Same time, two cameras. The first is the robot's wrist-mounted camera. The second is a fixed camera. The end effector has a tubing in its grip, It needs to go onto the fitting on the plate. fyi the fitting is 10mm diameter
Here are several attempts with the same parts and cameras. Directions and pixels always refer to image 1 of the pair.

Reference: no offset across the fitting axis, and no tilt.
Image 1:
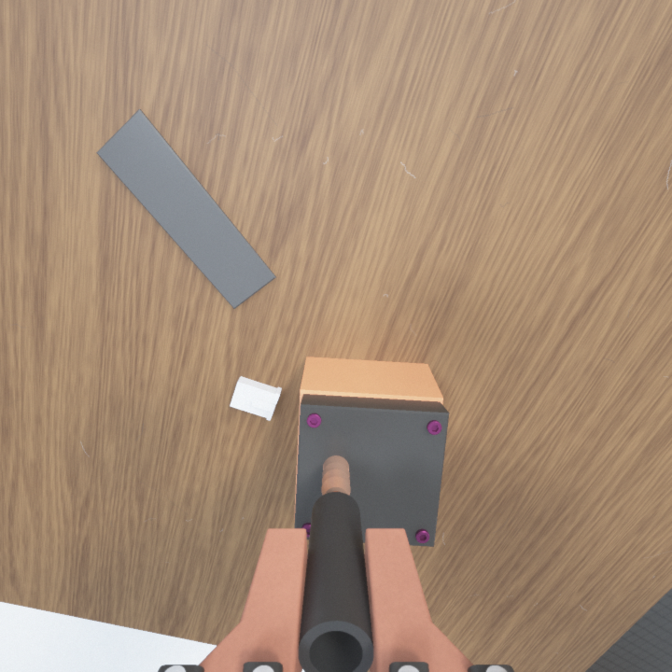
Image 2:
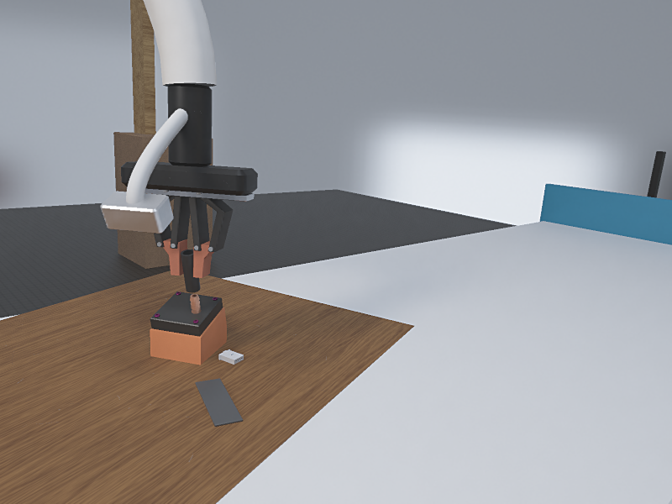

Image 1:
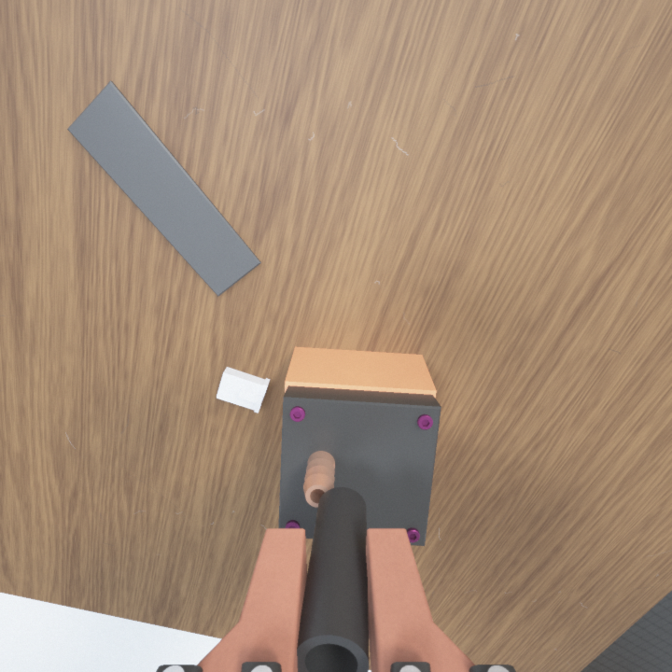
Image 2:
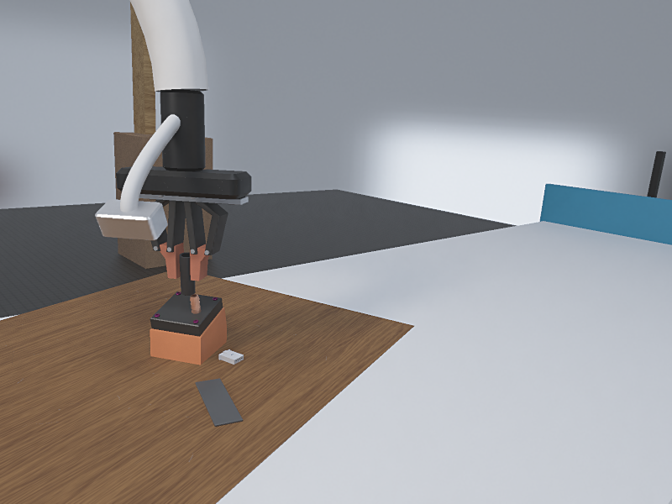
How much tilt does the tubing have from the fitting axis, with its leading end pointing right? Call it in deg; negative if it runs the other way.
3
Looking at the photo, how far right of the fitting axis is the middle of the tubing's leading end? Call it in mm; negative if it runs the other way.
7.7
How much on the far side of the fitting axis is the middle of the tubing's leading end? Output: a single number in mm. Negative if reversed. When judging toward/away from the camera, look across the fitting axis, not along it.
2.2
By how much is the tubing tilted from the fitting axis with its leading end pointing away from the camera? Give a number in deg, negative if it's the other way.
-5
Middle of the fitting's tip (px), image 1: (317, 496)
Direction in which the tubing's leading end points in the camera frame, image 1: [0.07, -0.27, 0.96]
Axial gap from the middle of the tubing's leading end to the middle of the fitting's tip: 1.6 mm

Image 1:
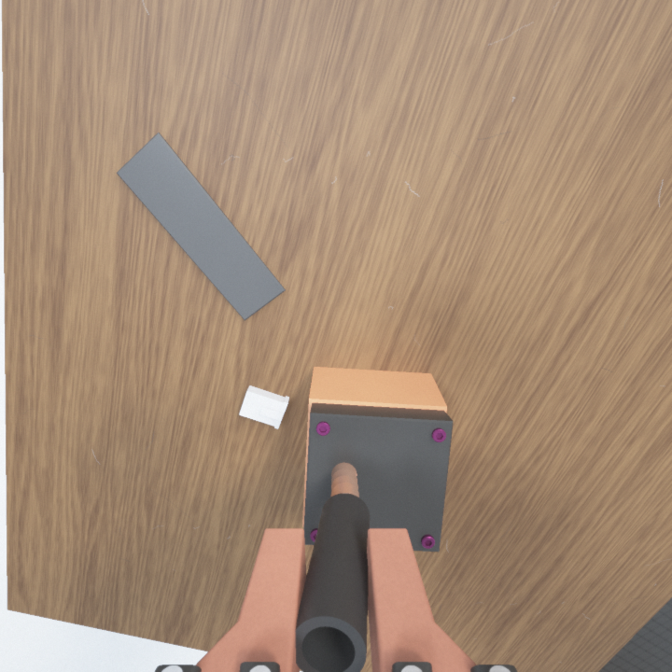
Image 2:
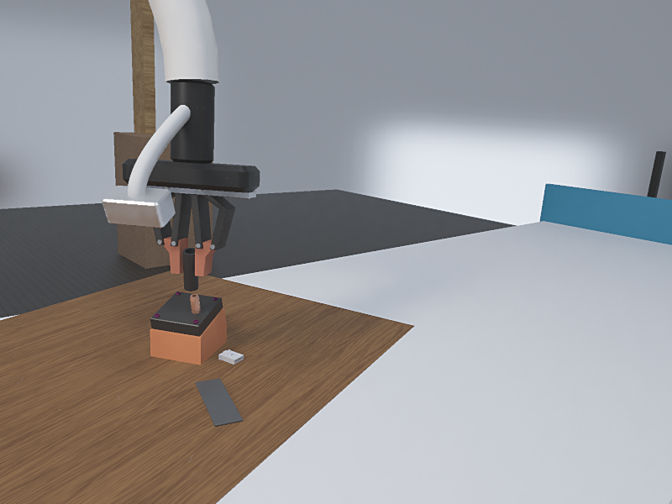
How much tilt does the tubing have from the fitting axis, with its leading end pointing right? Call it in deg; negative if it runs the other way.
6
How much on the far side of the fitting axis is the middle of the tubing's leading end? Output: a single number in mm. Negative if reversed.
-3.9
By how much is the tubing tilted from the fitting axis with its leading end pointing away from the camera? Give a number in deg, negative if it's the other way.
0
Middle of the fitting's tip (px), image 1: (345, 503)
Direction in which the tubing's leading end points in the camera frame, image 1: [0.10, -0.13, 0.99]
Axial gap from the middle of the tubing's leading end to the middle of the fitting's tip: 12.4 mm

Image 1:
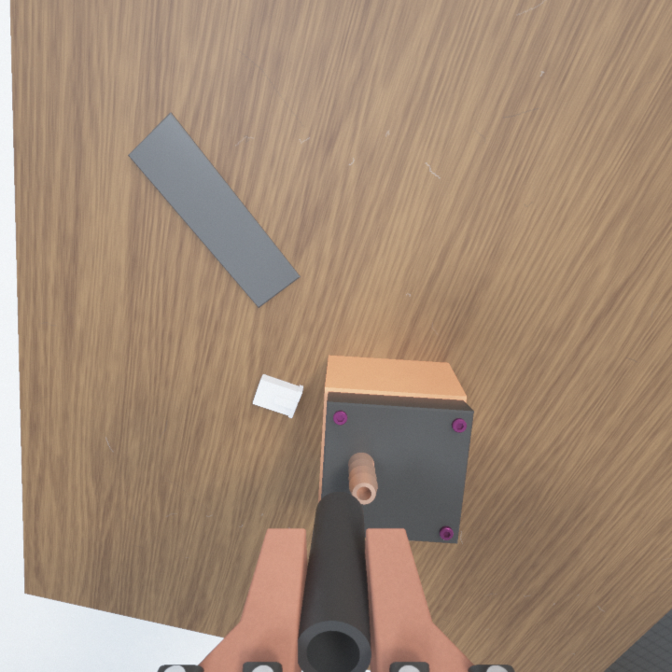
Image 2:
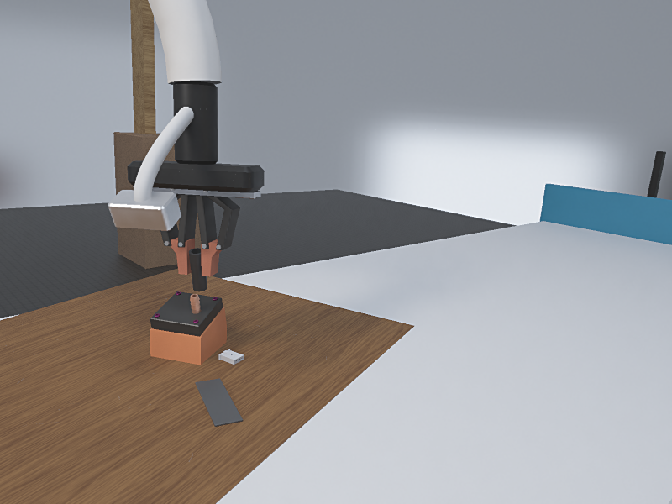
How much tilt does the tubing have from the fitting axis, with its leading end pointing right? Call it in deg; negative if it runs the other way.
1
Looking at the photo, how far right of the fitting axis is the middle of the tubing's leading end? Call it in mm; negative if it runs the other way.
-8.1
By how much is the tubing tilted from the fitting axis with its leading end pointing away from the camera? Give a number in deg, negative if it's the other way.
0
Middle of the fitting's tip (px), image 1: (364, 493)
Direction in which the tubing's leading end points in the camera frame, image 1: [0.04, -0.16, 0.99]
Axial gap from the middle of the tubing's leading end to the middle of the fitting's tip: 10.3 mm

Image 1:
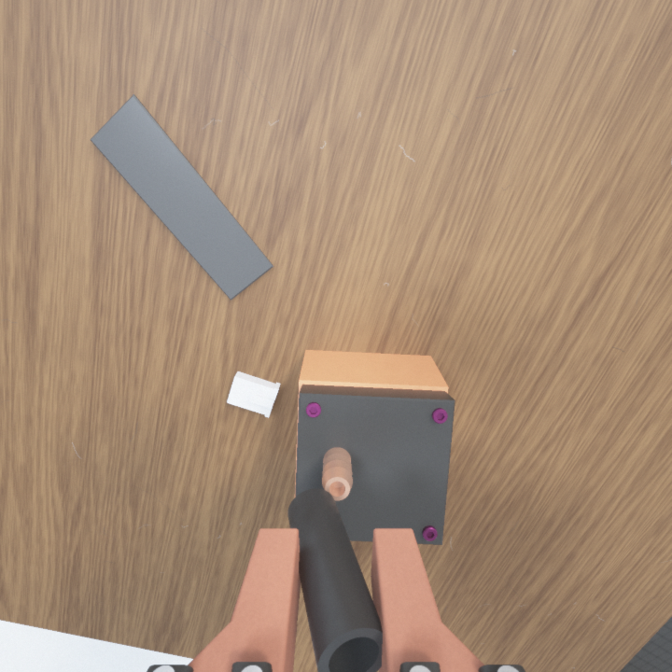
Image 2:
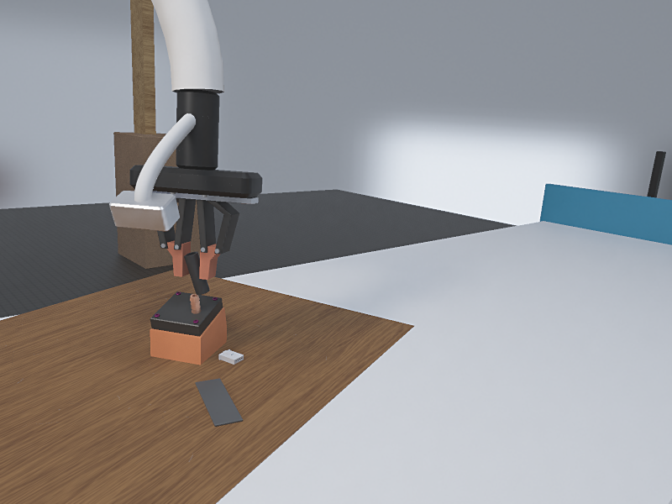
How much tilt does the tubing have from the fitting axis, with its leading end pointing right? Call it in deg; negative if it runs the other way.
-15
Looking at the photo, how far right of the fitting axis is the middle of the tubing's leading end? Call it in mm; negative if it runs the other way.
-7.6
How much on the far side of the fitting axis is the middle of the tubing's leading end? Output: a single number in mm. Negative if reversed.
5.8
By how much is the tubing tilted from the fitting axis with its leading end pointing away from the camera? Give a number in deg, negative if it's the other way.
-7
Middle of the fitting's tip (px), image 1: (337, 488)
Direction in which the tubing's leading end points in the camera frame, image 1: [-0.25, -0.24, 0.94]
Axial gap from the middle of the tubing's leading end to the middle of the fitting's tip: 2.2 mm

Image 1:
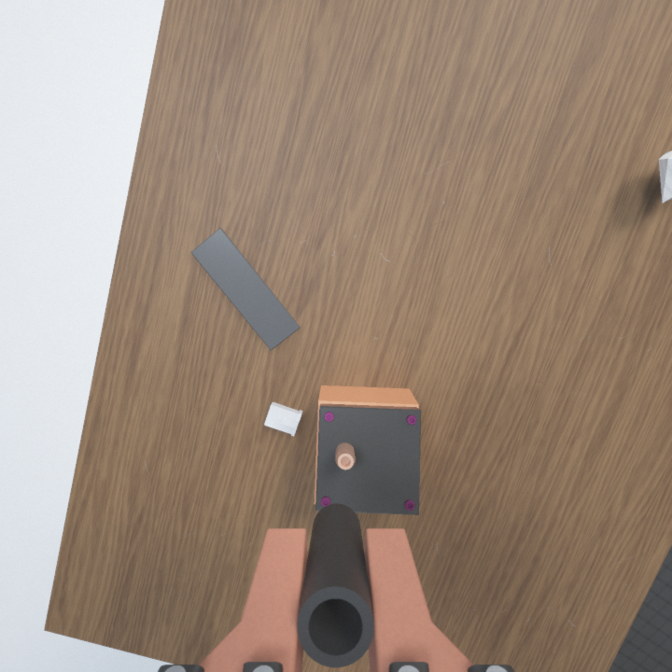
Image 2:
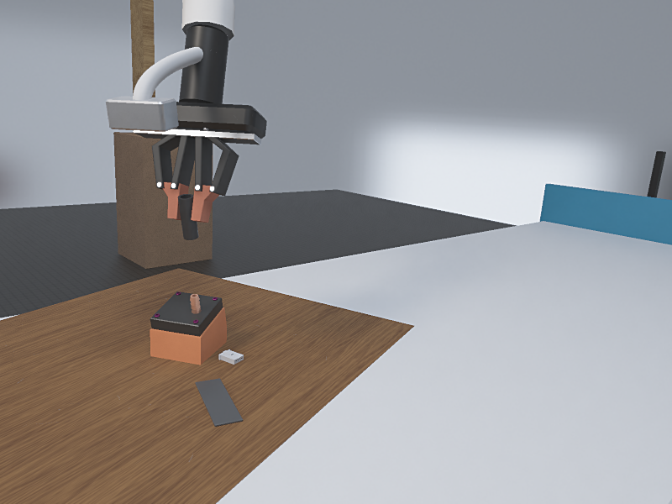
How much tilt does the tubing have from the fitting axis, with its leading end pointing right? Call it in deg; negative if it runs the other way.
0
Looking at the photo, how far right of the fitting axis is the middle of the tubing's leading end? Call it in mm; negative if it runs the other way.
-4.2
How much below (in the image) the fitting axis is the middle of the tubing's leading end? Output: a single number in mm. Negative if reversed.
2.6
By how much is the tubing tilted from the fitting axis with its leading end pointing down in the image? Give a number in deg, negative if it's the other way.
0
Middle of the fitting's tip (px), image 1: (345, 461)
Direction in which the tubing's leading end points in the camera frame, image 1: [0.01, 0.07, 1.00]
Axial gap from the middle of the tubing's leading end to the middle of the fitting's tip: 68.0 mm
